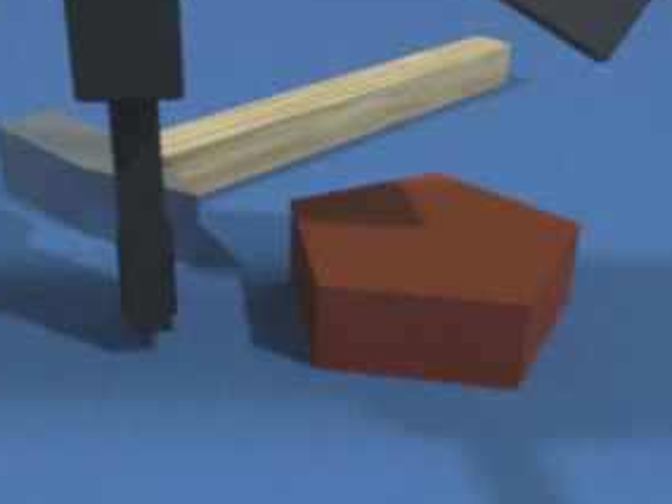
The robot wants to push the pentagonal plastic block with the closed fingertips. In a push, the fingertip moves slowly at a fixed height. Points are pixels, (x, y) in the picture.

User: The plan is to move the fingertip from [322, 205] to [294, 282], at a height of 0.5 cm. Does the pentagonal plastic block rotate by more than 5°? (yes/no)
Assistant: yes
